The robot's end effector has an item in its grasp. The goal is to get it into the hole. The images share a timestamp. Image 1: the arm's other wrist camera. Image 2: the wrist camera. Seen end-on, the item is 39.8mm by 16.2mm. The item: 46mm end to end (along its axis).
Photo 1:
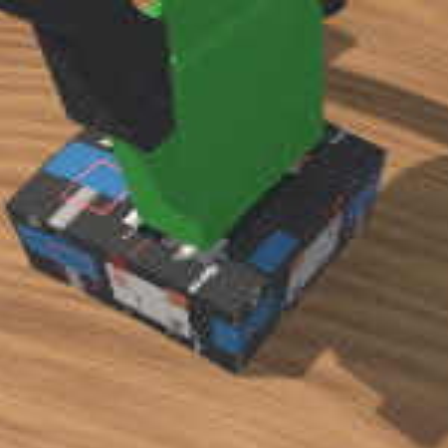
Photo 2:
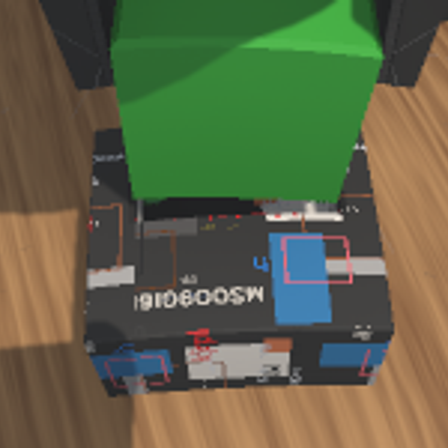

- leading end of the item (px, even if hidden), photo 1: [235, 178]
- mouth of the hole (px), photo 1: [229, 182]
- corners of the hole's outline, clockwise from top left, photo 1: [133, 227], [249, 115], [320, 146], [207, 262]
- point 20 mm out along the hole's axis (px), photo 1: [229, 114]
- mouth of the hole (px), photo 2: [235, 180]
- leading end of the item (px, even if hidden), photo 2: [235, 170]
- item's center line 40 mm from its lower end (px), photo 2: [245, 35]
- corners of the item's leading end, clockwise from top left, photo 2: [143, 147], [326, 151], [329, 200], [140, 197]
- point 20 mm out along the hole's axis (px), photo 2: [233, 115]
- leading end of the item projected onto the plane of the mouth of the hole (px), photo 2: [235, 176]
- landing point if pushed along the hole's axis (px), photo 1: [235, 184]

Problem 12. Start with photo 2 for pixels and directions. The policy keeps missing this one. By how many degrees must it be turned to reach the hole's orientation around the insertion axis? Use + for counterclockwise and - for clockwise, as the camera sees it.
2°

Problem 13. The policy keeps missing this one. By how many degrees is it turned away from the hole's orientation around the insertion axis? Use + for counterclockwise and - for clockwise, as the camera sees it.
-2°

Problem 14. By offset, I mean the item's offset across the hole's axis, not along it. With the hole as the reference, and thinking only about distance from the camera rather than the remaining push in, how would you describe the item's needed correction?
Closer to the camera

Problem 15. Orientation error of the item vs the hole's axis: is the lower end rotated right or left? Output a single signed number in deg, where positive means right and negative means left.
-3

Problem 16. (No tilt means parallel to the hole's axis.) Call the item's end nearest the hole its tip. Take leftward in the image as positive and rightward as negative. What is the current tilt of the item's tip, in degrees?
3°

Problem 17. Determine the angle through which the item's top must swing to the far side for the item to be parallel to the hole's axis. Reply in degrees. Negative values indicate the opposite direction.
5

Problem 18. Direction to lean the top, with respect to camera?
Away from the camera.
